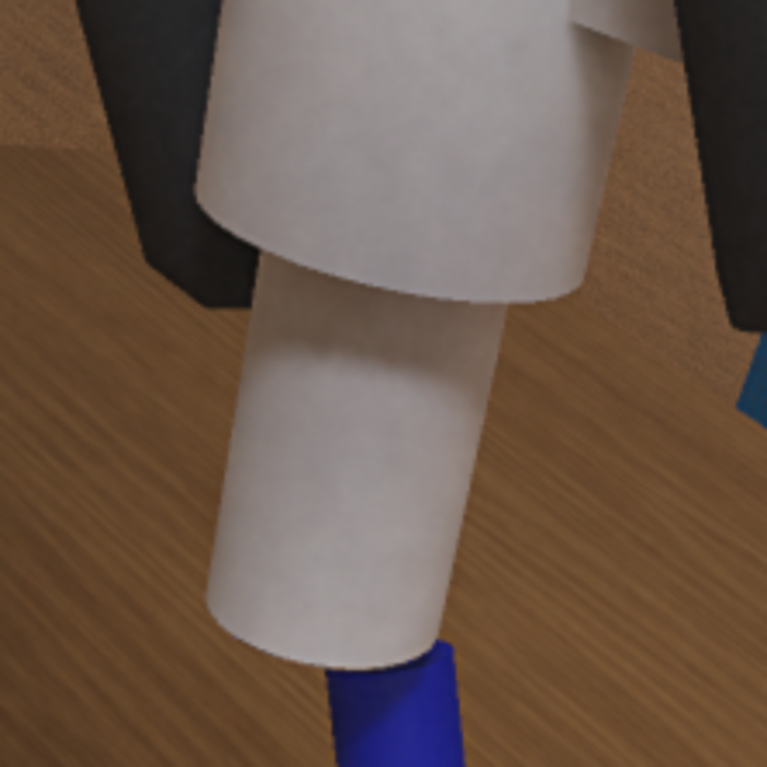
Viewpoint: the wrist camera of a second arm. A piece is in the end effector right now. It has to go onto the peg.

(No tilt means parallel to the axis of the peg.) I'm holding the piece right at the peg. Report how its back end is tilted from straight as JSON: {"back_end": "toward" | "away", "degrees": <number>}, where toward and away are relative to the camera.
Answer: {"back_end": "toward", "degrees": 14}
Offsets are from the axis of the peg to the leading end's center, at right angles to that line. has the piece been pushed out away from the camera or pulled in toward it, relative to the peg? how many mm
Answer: pulled in toward the camera, 2.6 mm
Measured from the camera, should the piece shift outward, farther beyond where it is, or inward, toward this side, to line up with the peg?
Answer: Outward
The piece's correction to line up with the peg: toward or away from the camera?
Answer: Away
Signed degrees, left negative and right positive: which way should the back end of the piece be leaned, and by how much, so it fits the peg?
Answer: -15°
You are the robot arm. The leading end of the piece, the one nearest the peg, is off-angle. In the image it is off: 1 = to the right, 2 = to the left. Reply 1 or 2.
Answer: 2
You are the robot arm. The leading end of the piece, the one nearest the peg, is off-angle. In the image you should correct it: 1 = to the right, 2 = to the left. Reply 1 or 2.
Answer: 1
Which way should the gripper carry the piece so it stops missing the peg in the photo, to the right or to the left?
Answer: It should carry it to the right.
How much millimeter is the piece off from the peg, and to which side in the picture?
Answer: 2.6 mm to the left
